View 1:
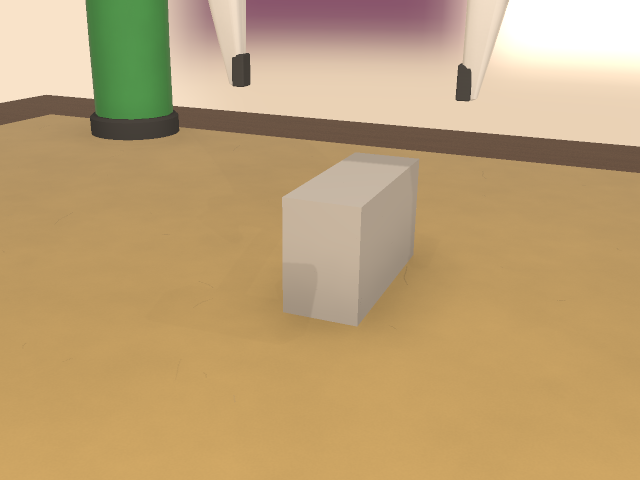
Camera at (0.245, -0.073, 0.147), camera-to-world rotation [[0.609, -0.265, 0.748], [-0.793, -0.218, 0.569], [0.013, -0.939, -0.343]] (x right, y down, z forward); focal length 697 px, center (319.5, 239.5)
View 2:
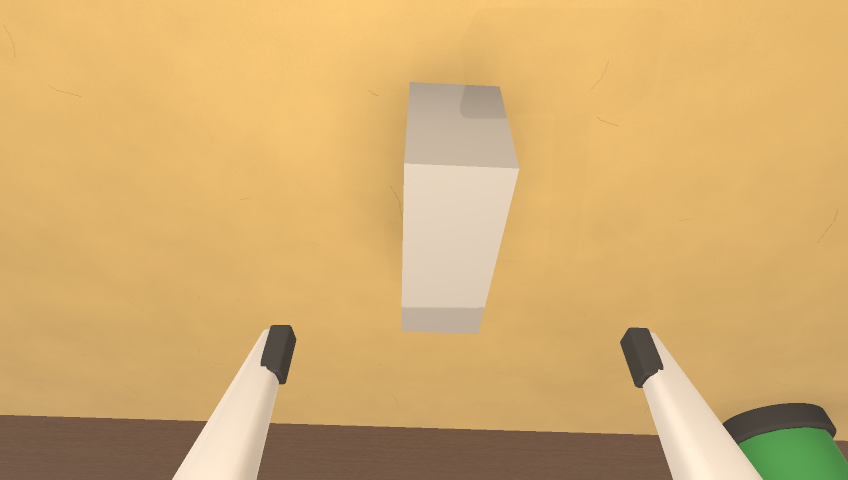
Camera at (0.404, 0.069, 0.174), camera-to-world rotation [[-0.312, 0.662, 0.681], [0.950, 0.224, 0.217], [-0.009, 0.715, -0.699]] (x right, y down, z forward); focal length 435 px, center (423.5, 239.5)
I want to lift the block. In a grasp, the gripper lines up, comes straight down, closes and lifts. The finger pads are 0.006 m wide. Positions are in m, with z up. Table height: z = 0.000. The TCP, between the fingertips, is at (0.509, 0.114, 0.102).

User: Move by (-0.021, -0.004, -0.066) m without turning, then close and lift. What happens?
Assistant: It's held firmly, and lifts cleanly.

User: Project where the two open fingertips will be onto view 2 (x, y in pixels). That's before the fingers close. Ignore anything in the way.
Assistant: (328, 149) and (594, 150)

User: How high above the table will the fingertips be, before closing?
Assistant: 0.036 m

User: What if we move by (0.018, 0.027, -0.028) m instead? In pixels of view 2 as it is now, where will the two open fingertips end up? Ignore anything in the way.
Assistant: (374, 306) and (630, 308)

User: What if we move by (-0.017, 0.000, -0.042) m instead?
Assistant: (326, 200) and (616, 202)

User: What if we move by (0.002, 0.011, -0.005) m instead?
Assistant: (332, 327) and (644, 329)

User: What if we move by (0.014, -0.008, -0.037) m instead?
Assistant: (290, 263) and (552, 265)
